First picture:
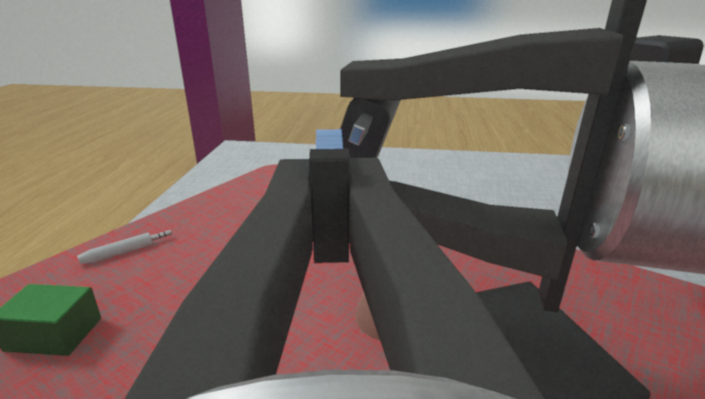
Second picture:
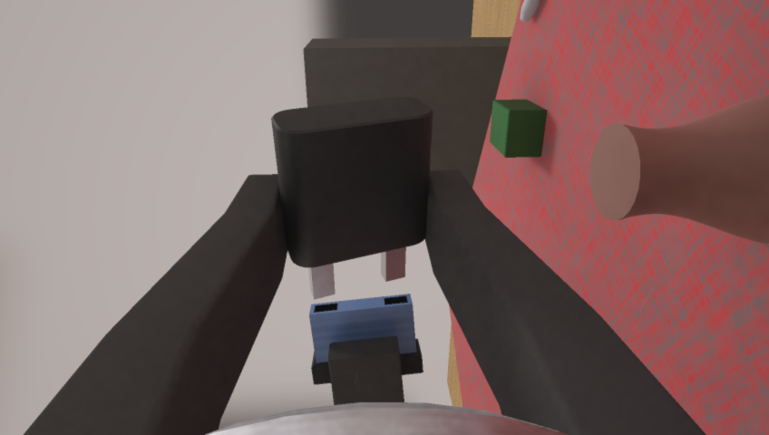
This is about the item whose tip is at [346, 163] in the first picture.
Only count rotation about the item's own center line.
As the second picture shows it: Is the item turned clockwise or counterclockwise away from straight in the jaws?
counterclockwise

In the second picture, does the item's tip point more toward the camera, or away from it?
away
